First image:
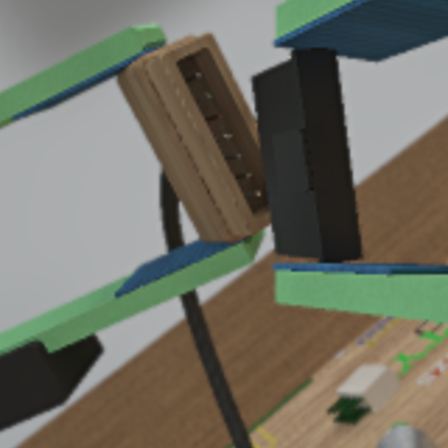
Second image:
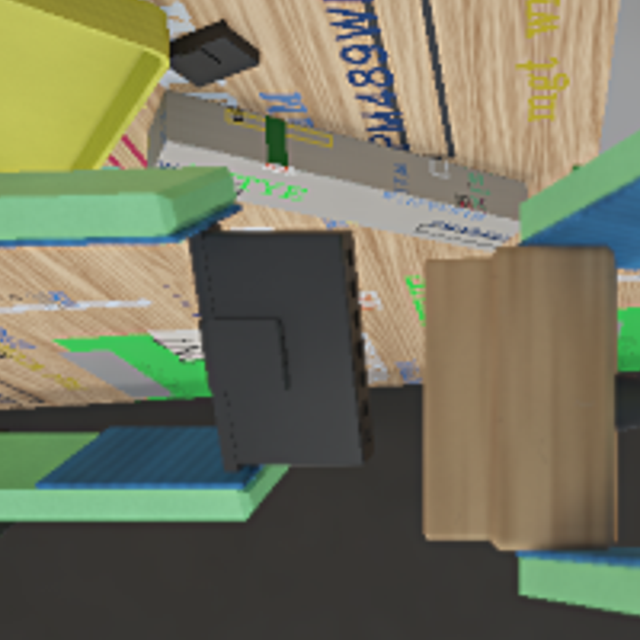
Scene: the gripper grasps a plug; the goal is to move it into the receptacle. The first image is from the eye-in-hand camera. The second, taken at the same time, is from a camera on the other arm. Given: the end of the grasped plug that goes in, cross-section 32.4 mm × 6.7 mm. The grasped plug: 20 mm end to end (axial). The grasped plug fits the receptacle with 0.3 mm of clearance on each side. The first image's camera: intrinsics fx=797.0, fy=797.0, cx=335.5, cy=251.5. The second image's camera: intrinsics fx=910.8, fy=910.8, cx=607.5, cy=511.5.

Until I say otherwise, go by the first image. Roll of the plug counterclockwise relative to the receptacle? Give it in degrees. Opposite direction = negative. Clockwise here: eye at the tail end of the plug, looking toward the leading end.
-20.2

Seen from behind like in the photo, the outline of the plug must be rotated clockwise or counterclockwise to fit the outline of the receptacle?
counterclockwise

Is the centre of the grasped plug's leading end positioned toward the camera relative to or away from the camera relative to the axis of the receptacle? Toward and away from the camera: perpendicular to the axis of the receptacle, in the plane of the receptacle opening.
Away

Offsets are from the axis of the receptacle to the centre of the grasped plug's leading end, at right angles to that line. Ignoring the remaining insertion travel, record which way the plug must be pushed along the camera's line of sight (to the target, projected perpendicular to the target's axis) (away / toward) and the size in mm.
Toward, 2.7 mm

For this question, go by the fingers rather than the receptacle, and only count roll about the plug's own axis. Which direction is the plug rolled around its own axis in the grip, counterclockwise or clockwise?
Counterclockwise

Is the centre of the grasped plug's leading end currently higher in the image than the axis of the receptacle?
No

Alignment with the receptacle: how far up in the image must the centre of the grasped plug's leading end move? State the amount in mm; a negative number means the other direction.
7.4

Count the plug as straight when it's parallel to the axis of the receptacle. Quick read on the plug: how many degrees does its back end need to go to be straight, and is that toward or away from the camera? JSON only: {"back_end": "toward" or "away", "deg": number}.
{"back_end": "away", "deg": 2.7}

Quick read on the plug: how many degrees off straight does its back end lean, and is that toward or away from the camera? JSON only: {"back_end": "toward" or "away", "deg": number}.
{"back_end": "toward", "deg": 2.7}
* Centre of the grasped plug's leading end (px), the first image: (279, 164)
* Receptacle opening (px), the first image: (232, 134)
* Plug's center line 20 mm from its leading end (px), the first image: (329, 156)
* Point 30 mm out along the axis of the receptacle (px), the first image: (305, 113)
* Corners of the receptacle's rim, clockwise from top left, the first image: (174, 61), (207, 46), (285, 202), (256, 220)
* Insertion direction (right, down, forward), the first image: [-0.50, -0.01, 0.87]
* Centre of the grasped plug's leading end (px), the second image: (359, 349)
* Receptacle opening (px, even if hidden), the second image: (434, 403)
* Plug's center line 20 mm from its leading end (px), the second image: (218, 350)
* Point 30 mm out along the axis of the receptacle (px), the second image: (225, 404)
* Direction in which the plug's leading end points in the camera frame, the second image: [1.00, 0.00, 0.00]
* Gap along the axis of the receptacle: 11.0 mm
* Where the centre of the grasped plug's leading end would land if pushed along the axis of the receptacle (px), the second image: (436, 349)
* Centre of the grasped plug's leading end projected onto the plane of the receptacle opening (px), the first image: (254, 169)

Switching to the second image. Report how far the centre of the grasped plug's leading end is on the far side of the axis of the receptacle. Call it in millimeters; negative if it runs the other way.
2.1

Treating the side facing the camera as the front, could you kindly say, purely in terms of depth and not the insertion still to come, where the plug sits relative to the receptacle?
Behind it
